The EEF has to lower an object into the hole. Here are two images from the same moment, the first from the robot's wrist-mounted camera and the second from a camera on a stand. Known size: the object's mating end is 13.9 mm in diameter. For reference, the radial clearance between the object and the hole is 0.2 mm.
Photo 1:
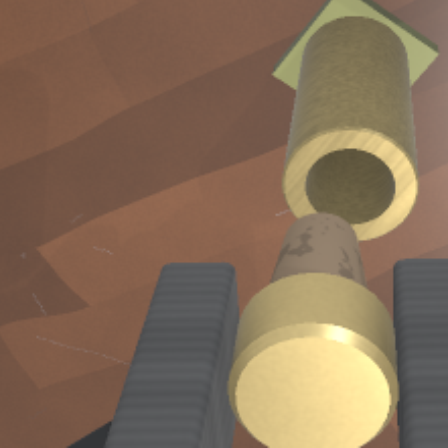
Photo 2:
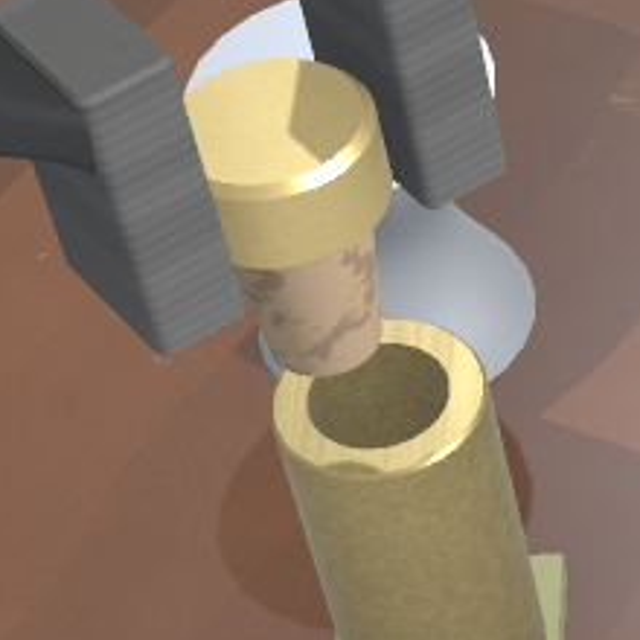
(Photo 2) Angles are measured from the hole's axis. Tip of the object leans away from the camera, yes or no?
No
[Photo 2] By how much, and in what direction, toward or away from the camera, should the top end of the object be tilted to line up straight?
3° toward the camera
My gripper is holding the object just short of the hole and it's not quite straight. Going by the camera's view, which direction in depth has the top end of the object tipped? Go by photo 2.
Away from the camera
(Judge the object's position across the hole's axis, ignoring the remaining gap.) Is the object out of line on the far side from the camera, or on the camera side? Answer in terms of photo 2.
On the camera side, 2.4 mm.
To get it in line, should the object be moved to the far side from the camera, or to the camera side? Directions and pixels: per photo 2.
To the far side from the camera, 2.4 mm.
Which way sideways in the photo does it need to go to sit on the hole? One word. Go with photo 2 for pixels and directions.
right
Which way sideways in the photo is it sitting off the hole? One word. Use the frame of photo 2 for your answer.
left
